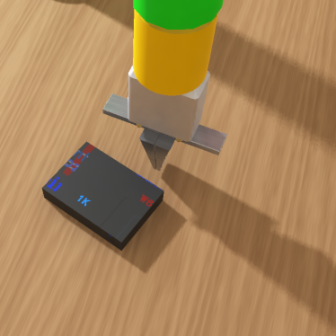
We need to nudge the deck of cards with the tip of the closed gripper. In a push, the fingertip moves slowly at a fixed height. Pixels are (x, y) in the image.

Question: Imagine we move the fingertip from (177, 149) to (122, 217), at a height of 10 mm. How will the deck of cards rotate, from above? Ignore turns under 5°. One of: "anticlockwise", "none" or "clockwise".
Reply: clockwise
